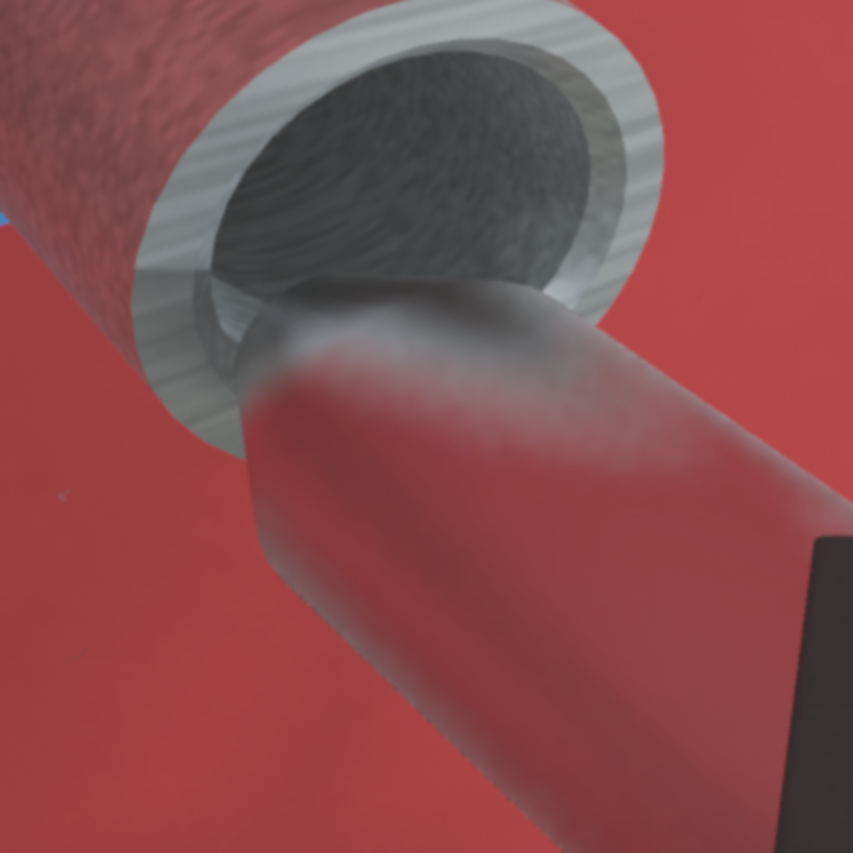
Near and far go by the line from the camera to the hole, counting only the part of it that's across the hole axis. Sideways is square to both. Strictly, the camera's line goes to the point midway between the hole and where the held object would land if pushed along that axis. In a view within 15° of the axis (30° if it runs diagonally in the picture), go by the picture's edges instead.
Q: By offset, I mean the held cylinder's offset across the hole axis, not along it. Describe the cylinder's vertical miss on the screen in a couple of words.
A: Too far down

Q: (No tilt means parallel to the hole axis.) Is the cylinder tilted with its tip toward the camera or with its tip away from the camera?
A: It's tilted 4.8° with its tip away from the camera.

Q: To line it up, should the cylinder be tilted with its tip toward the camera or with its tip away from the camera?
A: Tilt it 4.8° with its tip toward the camera.

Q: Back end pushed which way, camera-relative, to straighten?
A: Away from the camera.

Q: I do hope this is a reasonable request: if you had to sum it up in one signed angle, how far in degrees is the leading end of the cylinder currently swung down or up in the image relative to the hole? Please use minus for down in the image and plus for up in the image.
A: -5.1°

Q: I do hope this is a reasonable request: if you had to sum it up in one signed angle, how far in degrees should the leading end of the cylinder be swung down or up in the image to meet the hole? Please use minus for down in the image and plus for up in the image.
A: +5.1°
